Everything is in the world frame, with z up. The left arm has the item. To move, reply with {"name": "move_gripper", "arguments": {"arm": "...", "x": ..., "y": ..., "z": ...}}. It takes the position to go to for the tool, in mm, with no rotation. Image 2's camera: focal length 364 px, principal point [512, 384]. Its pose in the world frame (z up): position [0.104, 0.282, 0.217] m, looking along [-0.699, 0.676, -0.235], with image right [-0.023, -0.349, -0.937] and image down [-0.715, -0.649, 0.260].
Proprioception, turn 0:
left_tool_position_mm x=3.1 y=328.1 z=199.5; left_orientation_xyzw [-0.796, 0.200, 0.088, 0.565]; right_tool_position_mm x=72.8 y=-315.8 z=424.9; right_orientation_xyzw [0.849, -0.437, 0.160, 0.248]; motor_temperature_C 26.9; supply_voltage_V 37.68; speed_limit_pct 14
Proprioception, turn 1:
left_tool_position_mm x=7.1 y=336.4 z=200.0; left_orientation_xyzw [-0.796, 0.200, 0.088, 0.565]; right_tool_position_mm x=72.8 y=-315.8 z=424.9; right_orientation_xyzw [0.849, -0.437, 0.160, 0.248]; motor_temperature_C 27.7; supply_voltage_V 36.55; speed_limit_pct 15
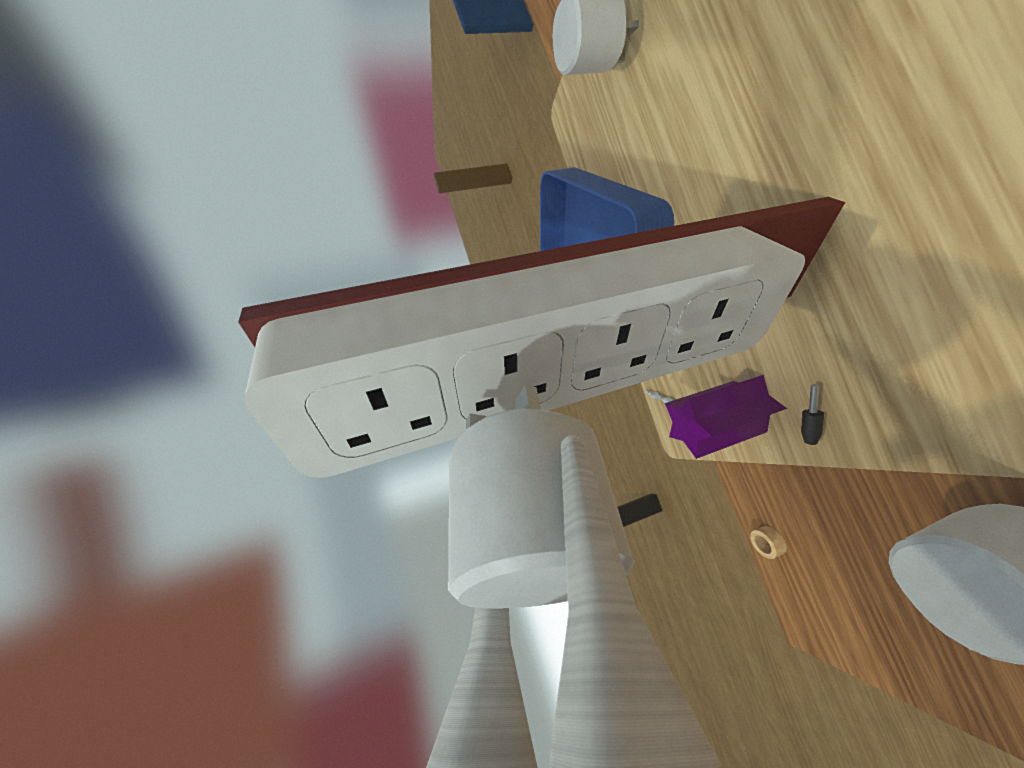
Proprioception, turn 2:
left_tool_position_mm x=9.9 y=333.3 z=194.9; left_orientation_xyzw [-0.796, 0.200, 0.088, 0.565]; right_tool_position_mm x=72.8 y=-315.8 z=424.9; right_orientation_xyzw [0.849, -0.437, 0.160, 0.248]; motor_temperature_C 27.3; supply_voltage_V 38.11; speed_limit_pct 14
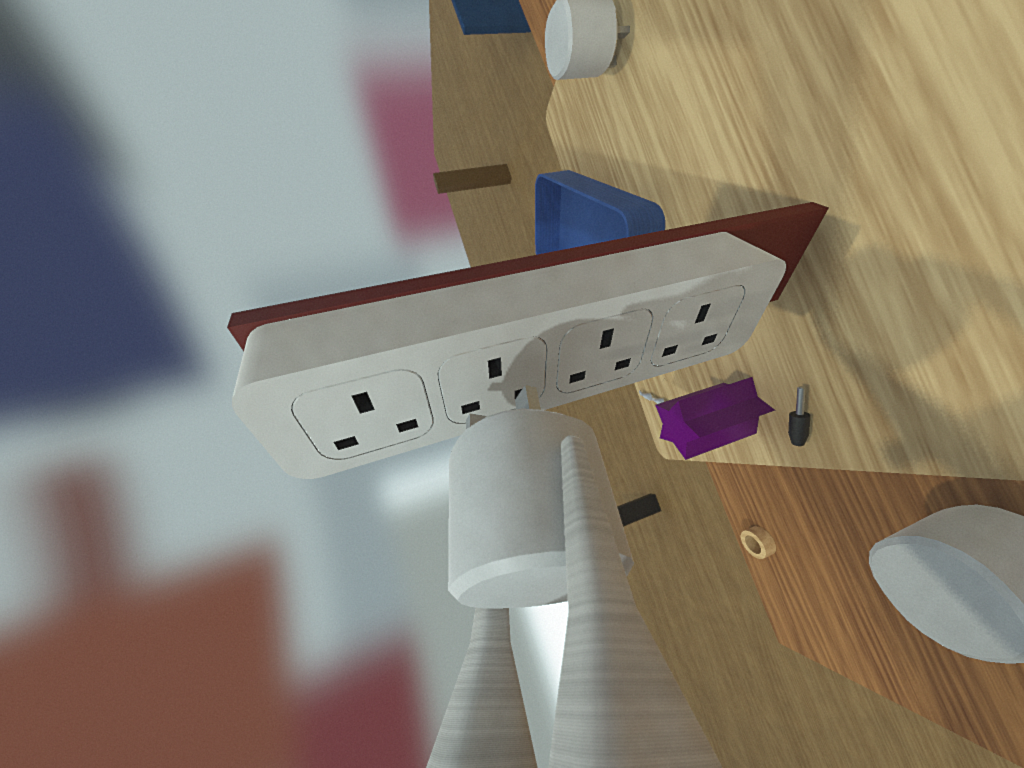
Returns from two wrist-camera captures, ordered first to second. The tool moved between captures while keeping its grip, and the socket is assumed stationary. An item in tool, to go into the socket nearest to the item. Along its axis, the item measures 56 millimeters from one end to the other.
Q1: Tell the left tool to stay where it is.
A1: {"name": "move_gripper", "arguments": {"arm": "left", "x": 9.9, "y": 333.3, "z": 194.9}}

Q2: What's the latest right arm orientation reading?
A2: [0.849, -0.437, 0.160, 0.248]

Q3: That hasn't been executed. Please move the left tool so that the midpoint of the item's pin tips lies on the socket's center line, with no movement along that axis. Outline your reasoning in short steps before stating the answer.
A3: Now at x=9.9 y=333.3 z=194.9
Move by x=-3.6 y=0.0 z=1.7
x: 9.9 - 3.6 = 6.3
y: 333.3 + 0.0 = 333.3
z: 194.9 + 1.7 = 196.6
Final answer: {"name": "move_gripper", "arguments": {"arm": "left", "x": 6.3, "y": 333.3, "z": 196.6}}

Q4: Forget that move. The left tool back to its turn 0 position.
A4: {"name": "move_gripper", "arguments": {"arm": "left", "x": 3.1, "y": 328.1, "z": 199.5}}
